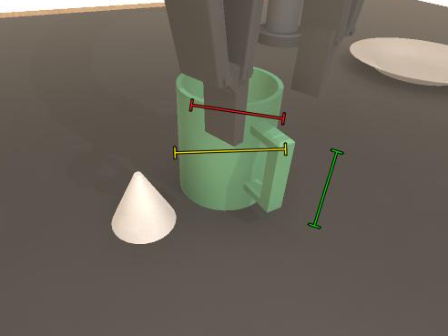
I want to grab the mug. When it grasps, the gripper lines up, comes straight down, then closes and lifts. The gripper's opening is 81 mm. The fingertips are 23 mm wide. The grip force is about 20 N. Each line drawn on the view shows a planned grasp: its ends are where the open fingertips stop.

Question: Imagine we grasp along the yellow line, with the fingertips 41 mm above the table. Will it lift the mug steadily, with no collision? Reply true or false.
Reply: true
